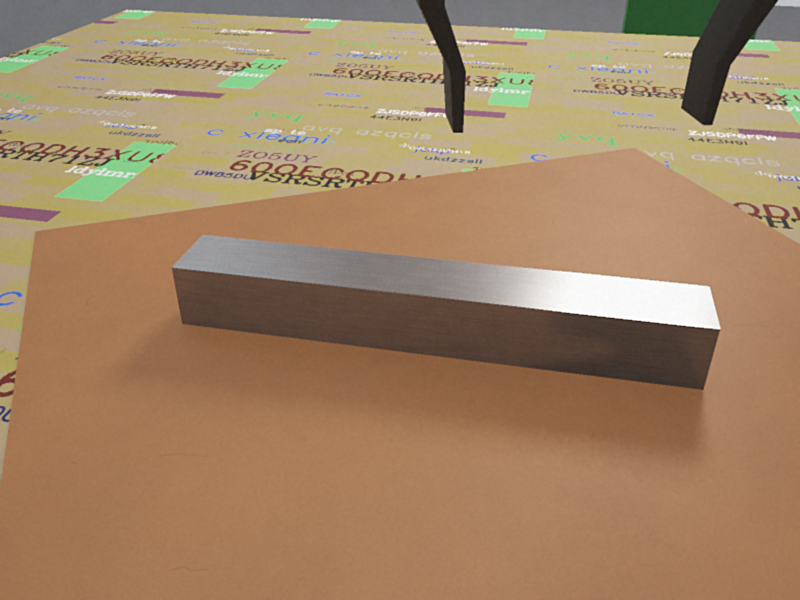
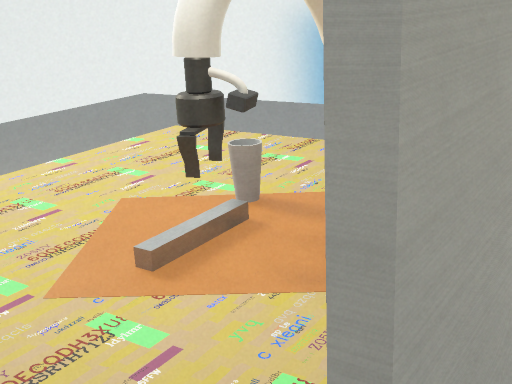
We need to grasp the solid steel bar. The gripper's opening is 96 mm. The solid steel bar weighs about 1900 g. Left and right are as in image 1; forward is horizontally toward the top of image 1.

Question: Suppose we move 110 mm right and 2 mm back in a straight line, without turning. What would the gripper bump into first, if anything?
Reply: The cup
